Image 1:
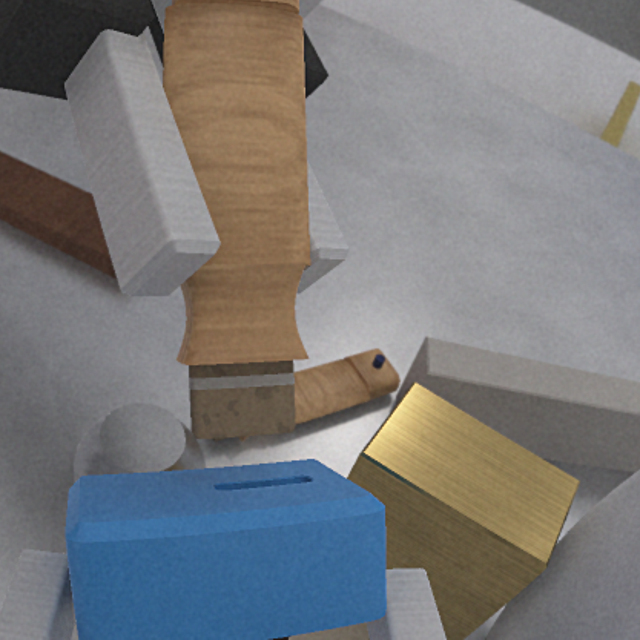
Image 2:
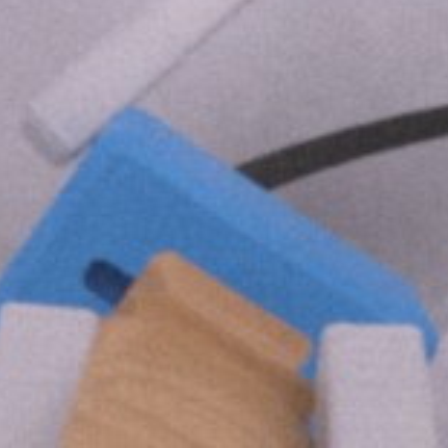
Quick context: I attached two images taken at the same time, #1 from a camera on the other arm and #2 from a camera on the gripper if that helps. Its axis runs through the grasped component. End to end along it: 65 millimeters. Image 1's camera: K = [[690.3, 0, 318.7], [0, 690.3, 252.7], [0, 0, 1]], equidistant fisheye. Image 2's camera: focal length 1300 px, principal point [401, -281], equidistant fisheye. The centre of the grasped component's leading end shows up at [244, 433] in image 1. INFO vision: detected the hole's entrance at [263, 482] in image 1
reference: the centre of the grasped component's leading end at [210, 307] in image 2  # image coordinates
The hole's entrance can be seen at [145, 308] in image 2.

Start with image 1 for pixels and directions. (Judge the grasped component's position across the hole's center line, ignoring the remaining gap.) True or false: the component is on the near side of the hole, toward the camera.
True
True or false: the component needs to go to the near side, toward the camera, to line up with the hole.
False
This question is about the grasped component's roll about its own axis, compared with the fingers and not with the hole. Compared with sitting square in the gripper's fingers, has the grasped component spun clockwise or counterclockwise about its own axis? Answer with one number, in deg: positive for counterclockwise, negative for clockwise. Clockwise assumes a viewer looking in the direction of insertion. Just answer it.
-31
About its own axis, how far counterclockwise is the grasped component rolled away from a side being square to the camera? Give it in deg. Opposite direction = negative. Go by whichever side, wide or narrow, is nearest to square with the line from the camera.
12
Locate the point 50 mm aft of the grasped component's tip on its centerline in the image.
[235, 28]
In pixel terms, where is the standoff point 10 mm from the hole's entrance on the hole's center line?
[260, 407]
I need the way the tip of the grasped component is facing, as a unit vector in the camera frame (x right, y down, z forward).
[0.03, 1.00, -0.07]
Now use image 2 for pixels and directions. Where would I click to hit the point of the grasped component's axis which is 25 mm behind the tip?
[205, 414]
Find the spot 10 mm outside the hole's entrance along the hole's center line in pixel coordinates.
[138, 342]
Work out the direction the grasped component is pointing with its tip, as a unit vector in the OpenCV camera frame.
[-0.13, 0.14, 0.98]
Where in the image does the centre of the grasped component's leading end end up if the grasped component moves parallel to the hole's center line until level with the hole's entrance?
[211, 281]
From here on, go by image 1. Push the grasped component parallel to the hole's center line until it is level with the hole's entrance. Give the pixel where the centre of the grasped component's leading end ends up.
[247, 496]
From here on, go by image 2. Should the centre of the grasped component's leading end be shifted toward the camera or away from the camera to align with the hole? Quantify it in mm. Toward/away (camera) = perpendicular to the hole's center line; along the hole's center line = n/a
away, 3.5 mm
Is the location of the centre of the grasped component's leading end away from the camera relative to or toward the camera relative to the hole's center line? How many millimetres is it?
toward, 3.5 mm
